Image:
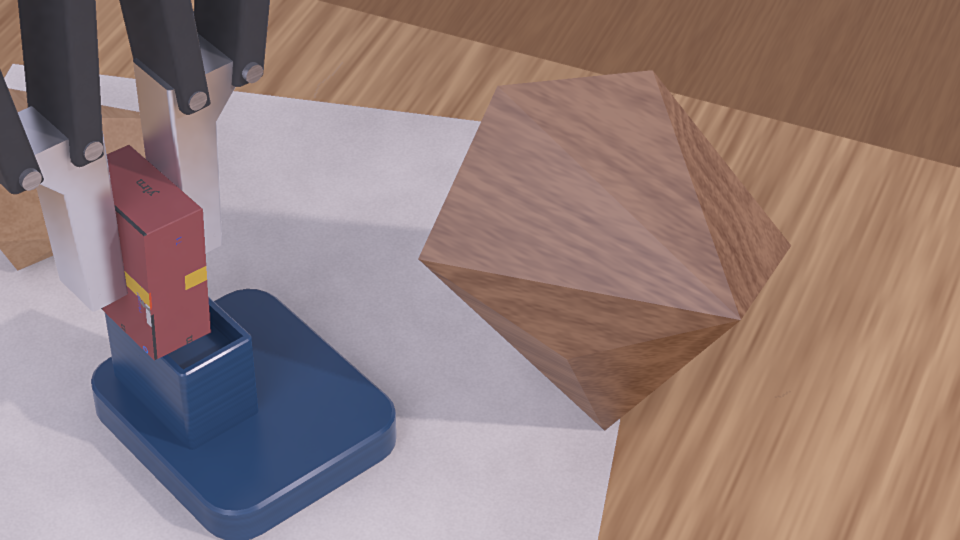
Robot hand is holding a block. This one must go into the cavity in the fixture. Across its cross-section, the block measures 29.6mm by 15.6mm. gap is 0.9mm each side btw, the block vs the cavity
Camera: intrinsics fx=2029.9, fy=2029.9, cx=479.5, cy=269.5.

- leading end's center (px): (147, 313)
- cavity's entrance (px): (176, 317)
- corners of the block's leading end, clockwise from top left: (84, 293), (140, 267), (210, 332), (154, 361)
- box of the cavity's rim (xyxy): [109, 268, 243, 369]
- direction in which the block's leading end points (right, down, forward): [-0.04, 0.75, 0.65]
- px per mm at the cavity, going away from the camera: 2.9
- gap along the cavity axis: 7.8 mm
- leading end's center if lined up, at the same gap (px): (173, 294)
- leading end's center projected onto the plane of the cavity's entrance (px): (150, 336)
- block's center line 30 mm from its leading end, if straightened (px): (133, 217)

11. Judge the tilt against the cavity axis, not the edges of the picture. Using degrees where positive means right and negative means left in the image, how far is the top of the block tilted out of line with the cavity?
2°

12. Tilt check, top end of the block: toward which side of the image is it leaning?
Right

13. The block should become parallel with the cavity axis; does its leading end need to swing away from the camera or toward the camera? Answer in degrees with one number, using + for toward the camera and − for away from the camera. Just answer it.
-1

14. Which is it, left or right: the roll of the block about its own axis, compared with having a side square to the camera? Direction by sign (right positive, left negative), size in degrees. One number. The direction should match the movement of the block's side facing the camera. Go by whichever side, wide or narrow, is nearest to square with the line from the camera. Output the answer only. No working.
30

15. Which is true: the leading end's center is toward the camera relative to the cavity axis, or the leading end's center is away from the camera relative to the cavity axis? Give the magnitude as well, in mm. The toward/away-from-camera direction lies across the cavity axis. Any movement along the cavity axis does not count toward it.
toward, 5.3 mm

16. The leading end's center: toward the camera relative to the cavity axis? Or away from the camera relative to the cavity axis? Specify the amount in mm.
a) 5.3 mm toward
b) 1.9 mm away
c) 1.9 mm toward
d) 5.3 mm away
a
